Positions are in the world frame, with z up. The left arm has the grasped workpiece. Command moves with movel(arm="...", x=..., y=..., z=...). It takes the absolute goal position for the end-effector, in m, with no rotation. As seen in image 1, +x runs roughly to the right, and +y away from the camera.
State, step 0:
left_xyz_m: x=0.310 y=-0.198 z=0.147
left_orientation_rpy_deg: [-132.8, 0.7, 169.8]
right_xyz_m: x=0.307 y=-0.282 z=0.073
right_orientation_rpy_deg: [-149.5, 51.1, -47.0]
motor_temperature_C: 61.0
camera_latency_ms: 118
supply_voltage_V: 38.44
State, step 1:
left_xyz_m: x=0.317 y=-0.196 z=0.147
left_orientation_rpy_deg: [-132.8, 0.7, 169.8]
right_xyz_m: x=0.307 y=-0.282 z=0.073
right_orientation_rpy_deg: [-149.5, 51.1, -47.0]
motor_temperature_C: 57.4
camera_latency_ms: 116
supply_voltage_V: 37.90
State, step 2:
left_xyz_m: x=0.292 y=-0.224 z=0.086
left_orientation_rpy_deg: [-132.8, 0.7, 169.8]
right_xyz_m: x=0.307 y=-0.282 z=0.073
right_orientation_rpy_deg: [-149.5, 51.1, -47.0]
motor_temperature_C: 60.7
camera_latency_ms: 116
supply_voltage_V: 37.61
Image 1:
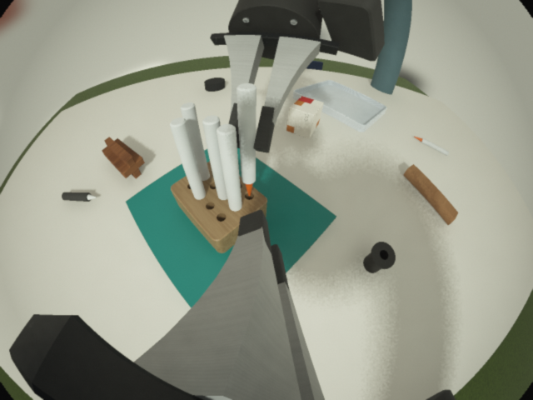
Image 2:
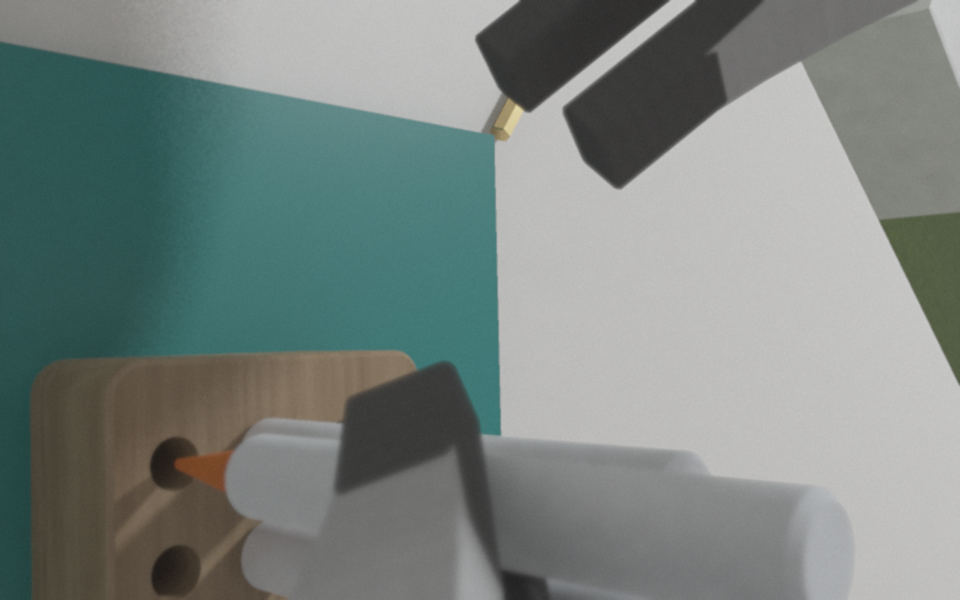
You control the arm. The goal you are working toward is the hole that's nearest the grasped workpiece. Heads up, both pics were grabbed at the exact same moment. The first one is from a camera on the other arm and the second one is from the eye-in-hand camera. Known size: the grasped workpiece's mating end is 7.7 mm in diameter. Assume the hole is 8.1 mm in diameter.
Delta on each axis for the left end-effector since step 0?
x=-0.018 y=-0.026 z=-0.061
